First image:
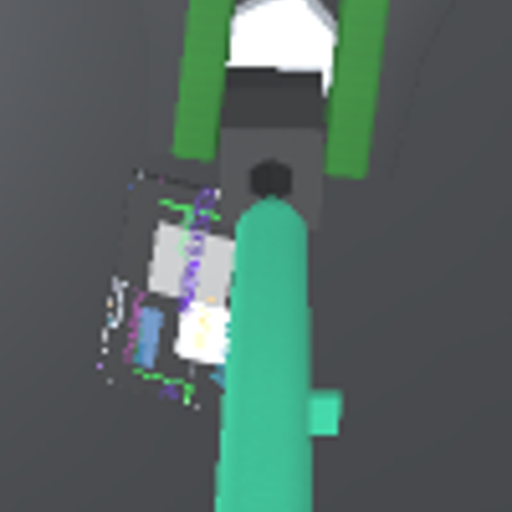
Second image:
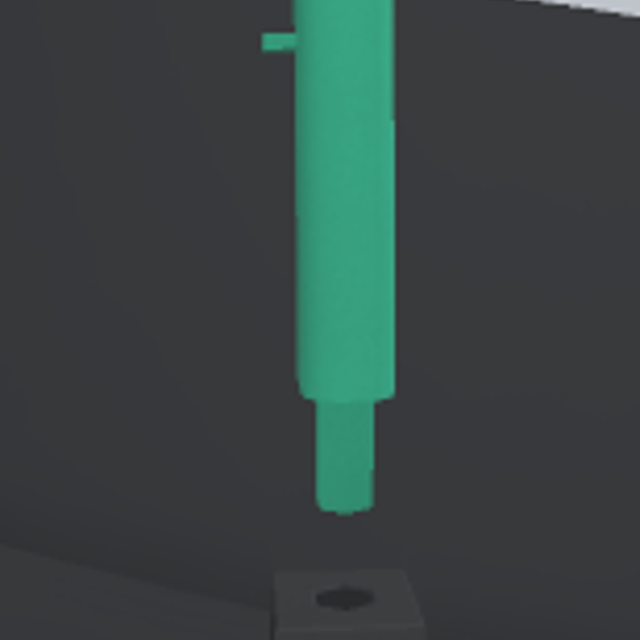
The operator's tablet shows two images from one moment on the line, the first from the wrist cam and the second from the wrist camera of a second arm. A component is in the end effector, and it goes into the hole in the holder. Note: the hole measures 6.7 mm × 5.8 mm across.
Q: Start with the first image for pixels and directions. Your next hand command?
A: It's lined up and straight, so slide it straight in.
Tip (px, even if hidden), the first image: (271, 214)
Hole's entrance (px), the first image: (272, 181)
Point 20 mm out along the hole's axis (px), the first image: (270, 251)
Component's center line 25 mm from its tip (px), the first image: (269, 312)
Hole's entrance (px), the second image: (343, 596)
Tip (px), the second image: (344, 504)
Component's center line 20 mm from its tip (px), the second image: (344, 306)
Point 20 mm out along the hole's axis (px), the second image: (344, 407)
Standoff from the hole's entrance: 10 mm
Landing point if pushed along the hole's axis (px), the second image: (343, 596)
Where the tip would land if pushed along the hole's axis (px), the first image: (272, 181)

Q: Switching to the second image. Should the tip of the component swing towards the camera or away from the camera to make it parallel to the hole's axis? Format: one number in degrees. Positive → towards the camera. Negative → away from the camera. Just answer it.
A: 0
